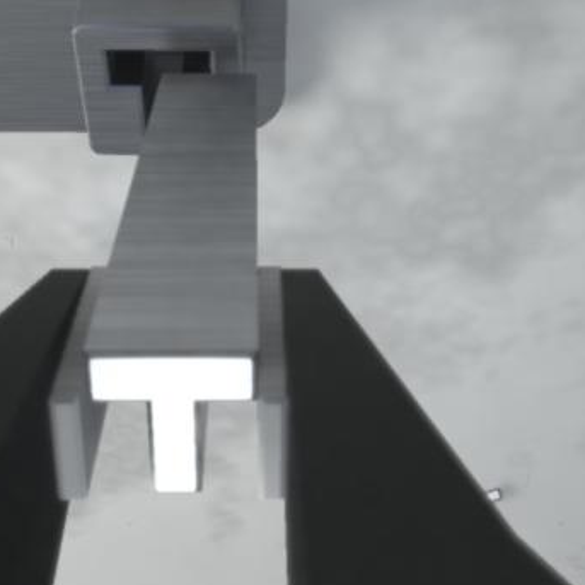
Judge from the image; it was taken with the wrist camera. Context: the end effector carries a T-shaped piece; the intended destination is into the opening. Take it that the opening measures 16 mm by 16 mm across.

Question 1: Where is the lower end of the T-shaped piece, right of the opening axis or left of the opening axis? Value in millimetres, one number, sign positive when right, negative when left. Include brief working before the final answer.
Leading end at [210, 118], opening at [161, 95]
Gap along the axis ≈ 6.1 mm
Pushed straight in, it lands at [211, 93]
Its miss has a component of 50.3 px right
Scale that way ≈ 6.37 px/mm
Offset = 50.3 / 6.37 = 7.9 mm
Answer: 7.9
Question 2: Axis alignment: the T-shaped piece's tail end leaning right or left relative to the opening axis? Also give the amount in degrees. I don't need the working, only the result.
Left, 2°
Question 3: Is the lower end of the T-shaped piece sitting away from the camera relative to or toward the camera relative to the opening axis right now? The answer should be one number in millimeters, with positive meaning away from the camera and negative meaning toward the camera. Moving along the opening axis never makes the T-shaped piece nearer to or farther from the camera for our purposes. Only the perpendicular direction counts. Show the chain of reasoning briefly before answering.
Leading end at [210, 118], opening at [161, 95]
Gap along the axis ≈ 6.1 mm
Pushed straight in, it lands at [211, 93]
Its miss has a component of 7.6 px toward the camera
Scale that way ≈ 5.09 px/mm
Offset = 7.6 / 5.09 = 1.5 mm
Answer: -1.5
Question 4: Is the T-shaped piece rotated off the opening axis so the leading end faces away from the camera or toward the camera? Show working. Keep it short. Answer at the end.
If it were straight, the T-shaped piece would be seen about 40° from end-on
It's seen about 17° from end-on
Its tail end leans 40 - 17 = 23° toward the camera, so its leading end points away from the camera
Answer: Away
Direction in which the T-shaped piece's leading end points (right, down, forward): [0.00, -0.48, 0.88]
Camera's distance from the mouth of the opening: 17.7 cm
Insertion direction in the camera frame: [0.01, -0.78, 0.62]
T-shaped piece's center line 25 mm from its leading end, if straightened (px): [203, 235]
